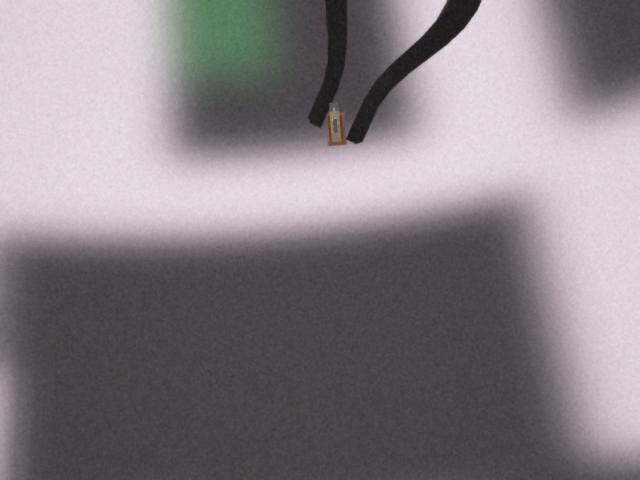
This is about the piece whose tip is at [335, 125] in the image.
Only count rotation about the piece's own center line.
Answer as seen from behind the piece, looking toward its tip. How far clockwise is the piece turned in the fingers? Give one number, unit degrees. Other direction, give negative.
29.2

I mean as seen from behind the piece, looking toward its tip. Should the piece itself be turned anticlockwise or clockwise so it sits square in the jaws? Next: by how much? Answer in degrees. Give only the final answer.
29.2 deg anticlockwise
